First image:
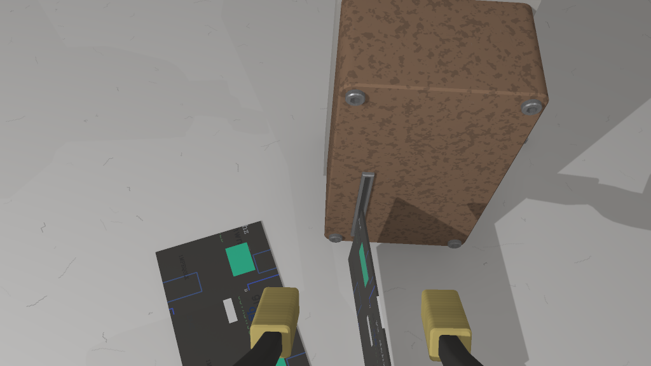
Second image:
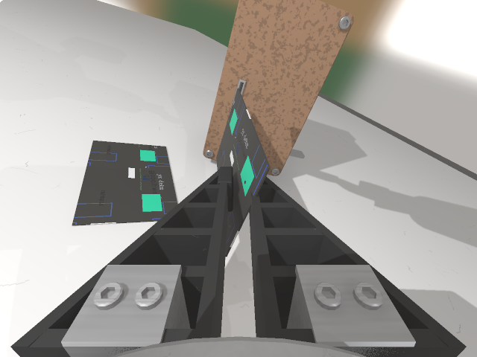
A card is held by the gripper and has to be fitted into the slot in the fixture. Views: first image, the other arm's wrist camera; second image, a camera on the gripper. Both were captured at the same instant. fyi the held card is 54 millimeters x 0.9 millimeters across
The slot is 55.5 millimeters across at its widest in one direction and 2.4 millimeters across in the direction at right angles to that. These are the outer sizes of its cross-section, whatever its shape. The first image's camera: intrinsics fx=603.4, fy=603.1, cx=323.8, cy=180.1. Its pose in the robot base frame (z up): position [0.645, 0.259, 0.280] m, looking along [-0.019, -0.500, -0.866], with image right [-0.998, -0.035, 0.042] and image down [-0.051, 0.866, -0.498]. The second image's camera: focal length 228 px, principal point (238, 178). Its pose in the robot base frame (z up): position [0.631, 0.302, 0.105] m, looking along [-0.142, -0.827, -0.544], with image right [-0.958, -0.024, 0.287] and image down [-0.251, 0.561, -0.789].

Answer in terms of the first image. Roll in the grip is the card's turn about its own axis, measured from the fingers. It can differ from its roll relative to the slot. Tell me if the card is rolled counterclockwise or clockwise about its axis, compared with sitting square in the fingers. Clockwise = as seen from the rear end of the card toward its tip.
Clockwise
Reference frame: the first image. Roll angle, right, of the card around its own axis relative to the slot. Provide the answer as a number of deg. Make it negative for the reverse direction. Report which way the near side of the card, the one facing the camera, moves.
1
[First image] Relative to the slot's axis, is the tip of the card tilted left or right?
Left
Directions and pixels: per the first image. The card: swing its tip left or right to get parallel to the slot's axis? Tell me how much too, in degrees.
9° right
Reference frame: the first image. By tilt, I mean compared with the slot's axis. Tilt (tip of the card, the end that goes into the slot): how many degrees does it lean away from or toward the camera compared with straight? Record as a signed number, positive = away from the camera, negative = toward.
-3°
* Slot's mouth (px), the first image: (361, 209)
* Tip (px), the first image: (355, 236)
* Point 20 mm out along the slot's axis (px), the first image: (361, 251)
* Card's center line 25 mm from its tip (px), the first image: (364, 292)
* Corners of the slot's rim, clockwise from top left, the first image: (365, 177), (371, 177), (358, 235), (353, 235)
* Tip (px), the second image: (226, 126)
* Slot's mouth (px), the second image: (231, 119)
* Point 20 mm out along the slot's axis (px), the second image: (229, 130)
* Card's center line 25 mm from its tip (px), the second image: (229, 144)
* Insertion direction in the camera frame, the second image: [0.02, -0.56, 0.83]
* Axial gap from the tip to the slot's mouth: 13 mm
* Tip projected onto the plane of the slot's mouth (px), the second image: (227, 119)
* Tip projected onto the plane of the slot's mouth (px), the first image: (355, 209)
